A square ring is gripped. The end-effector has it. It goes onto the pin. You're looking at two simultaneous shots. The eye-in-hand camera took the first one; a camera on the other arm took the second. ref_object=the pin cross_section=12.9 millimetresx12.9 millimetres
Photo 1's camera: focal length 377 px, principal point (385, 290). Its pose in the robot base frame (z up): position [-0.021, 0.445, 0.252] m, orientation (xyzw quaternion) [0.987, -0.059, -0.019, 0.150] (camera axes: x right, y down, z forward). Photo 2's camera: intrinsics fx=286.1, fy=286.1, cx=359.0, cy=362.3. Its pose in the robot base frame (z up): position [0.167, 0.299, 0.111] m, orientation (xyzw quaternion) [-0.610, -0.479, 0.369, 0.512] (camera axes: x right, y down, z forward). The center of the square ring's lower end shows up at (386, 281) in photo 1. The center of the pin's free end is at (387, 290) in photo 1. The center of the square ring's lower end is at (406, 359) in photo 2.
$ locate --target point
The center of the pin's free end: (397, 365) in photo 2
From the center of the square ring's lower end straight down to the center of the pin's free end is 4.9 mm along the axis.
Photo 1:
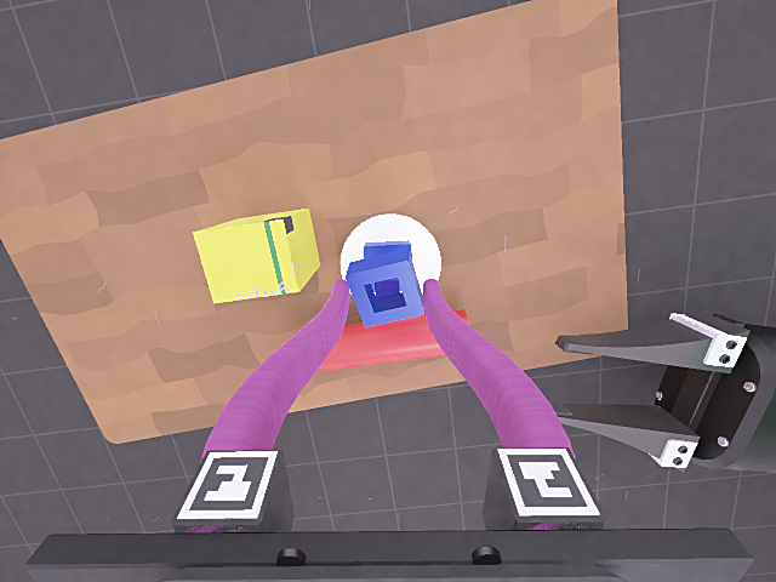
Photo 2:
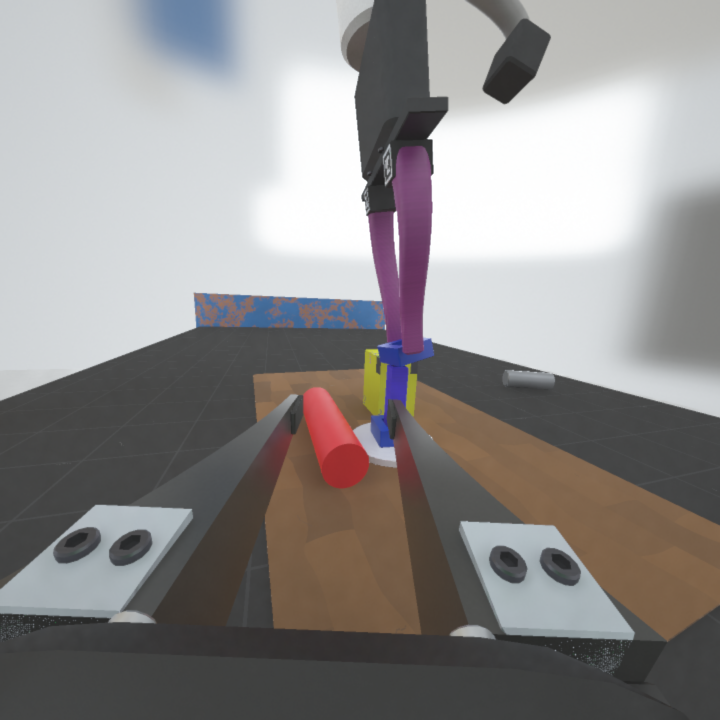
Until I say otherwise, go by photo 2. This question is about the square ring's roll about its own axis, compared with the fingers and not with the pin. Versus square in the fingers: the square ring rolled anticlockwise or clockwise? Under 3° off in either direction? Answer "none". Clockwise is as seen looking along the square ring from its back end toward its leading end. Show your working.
Across its leading end, its midline runs from (389, 364) to (422, 354)
Square in the fingers, that would run from (387, 363) to (425, 354)
So it's rolled about 16° anticlockwise
=> anticlockwise

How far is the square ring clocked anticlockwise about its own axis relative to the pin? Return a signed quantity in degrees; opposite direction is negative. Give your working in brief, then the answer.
Across its leading end, its midline runs from (389, 364) to (422, 354)
Matched to the pin, that would run from (387, 363) to (424, 354)
So it's rolled about 13° anticlockwise
=> 13

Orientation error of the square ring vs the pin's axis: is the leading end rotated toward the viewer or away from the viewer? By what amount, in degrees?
away, 3°

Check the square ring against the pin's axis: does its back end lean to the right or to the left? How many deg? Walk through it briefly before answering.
Leading end at (406, 359)
10 mm back along its center line: (404, 346)
If it were straight, that would be at (407, 346)
The difference has a component of 3.2 px to the left
At about 1.33 px/mm, that's 3.2 / 1.33 = 2.4 mm
Its back end leans asin(2.4 / 10) = 14° that way, so its leading end points to the right
=> left, 14°

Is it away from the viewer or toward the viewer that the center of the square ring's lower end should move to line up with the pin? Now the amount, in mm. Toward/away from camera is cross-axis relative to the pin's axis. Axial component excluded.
toward, 2.1 mm

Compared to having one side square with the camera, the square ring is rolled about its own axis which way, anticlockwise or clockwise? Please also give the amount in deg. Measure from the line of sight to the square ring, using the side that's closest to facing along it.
anticlockwise, 32°
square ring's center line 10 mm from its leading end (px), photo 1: (385, 291)
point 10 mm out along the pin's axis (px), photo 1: (387, 296)
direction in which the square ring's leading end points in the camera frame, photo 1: [0.05, -0.52, 0.85]
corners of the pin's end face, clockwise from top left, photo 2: (389, 363), (401, 363), (406, 366), (393, 366)
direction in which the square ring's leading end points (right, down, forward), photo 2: [0.20, 0.96, 0.21]
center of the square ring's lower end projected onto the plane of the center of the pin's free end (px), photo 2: (405, 365)
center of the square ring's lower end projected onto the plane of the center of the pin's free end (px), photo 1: (387, 278)
